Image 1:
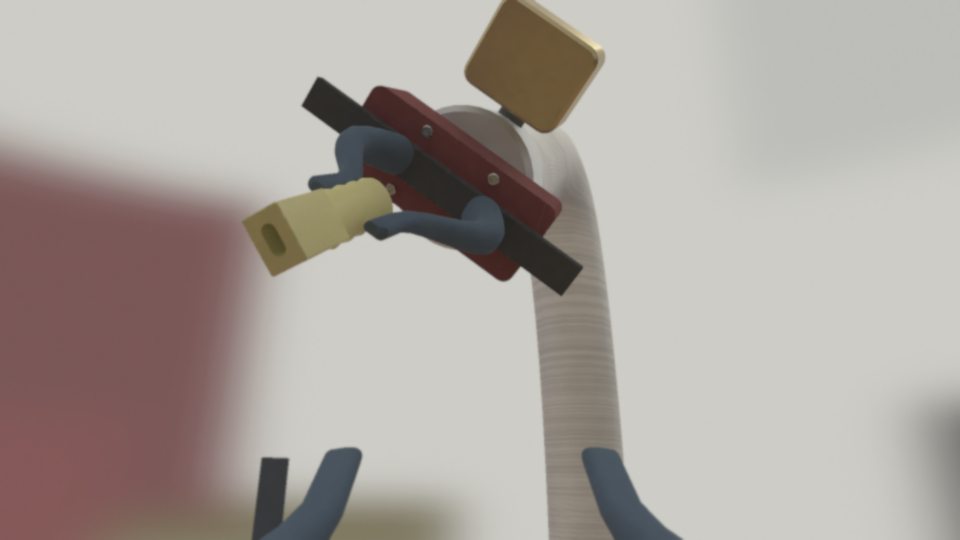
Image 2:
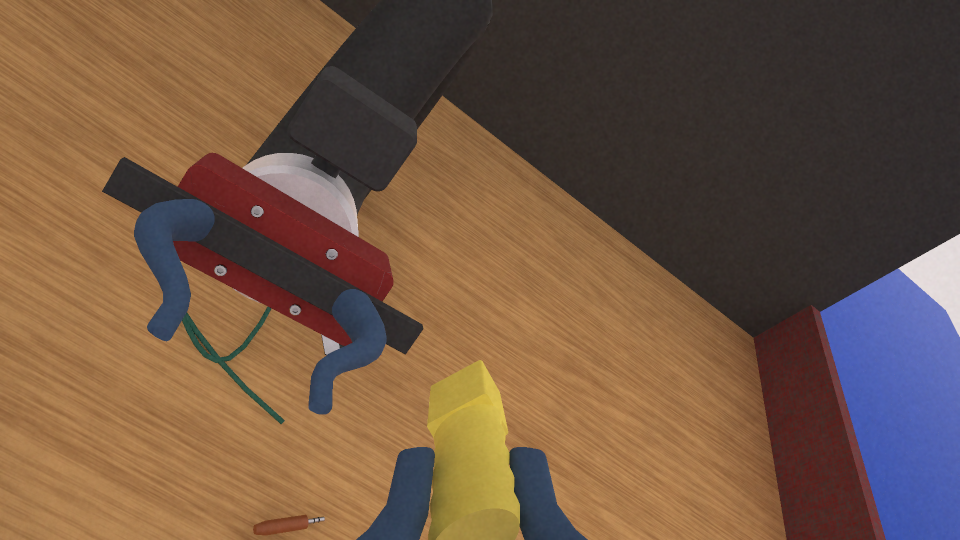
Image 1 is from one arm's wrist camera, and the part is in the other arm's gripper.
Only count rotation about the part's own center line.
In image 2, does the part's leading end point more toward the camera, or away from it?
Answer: away
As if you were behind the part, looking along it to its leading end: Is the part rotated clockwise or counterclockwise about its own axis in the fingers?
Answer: counterclockwise
